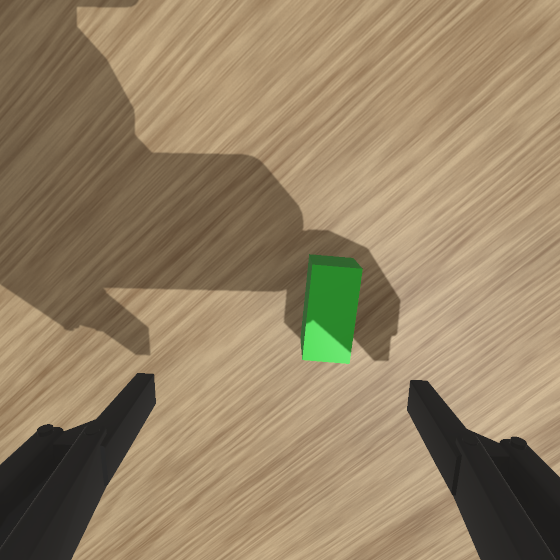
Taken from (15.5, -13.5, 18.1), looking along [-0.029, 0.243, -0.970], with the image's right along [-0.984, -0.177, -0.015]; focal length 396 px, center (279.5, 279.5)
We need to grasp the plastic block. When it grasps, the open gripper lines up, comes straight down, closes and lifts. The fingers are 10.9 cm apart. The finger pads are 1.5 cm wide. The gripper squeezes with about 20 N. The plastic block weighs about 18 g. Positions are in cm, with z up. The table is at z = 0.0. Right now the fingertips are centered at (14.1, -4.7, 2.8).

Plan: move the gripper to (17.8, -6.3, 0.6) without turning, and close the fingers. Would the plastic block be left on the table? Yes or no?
Yes

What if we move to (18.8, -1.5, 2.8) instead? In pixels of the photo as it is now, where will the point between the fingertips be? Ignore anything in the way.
(163, 438)

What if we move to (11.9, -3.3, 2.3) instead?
(323, 423)

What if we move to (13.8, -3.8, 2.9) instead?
(284, 412)
